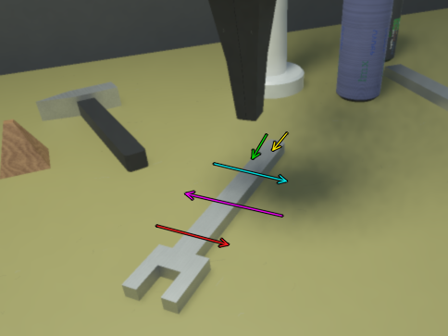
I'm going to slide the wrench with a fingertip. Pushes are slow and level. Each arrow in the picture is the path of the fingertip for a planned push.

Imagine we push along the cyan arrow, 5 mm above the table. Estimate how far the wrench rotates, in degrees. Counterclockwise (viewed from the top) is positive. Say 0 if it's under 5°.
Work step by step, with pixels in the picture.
The push goes from (214, 163) to (286, 181).
In the picture, it goes mostly right.
The center of mass is at (222, 211).
The push's line passes above the center of mass.
Pushing right, above the center of mass, turns it clockwise.
Answer: -23
